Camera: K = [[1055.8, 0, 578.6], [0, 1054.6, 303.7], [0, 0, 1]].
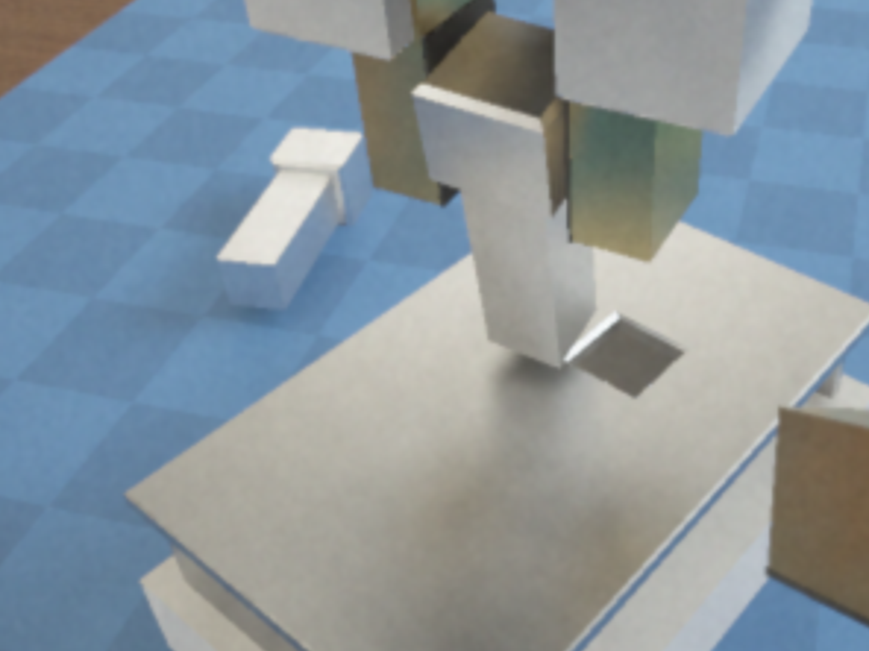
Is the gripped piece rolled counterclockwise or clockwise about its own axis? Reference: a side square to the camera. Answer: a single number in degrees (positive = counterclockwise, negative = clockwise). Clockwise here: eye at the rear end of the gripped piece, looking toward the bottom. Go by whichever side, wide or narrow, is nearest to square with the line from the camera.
-33
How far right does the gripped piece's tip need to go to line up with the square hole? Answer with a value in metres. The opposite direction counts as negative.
0.0135
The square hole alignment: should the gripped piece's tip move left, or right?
Right
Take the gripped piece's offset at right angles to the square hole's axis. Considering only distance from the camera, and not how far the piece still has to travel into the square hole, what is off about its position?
It is too far from the camera
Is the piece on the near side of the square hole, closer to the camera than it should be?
No
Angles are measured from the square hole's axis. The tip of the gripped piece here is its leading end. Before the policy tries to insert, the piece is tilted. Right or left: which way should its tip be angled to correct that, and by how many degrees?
Left, 2 degrees
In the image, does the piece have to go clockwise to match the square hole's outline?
Yes.
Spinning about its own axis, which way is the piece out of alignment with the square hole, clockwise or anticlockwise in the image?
It's out anticlockwise.
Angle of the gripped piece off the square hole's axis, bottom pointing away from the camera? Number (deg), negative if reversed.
11
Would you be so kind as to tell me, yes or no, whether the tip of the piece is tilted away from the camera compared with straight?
Yes
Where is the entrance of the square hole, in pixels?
[625, 353]
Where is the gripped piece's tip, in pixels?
[543, 325]
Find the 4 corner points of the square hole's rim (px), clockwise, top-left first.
[566, 358], [617, 314], [684, 348], [634, 395]
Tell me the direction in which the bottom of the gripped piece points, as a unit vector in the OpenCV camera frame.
[0.05, 0.64, 0.77]
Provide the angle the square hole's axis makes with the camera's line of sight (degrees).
48 degrees
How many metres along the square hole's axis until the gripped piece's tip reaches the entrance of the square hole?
0.0039 m
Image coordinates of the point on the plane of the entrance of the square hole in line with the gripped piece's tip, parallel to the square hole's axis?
[543, 343]
